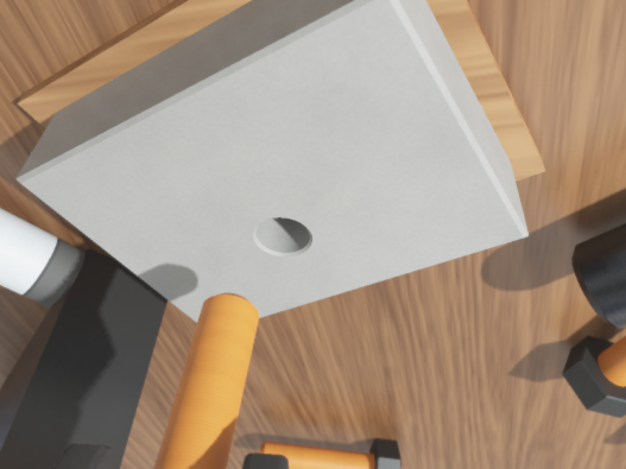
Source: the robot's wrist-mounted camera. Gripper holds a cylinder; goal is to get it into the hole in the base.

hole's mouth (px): [282, 237]
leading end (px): [232, 304]
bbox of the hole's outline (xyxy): [255, 219, 309, 254]
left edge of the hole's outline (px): [255, 233]
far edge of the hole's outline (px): [279, 254]
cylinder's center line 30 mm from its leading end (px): [193, 455]
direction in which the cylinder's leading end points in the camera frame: [0.12, -0.68, 0.72]
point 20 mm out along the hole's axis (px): [272, 317]
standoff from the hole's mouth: 15.9 mm
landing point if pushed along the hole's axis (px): [244, 244]
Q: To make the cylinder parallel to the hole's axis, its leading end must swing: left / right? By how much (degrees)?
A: left, 3°
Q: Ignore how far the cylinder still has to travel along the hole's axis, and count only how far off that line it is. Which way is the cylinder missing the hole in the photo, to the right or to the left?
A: It's missing it to the left.
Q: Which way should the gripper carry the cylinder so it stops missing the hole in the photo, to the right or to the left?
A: It should carry it to the right.
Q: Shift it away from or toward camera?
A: Toward
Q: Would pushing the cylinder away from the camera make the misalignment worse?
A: Yes
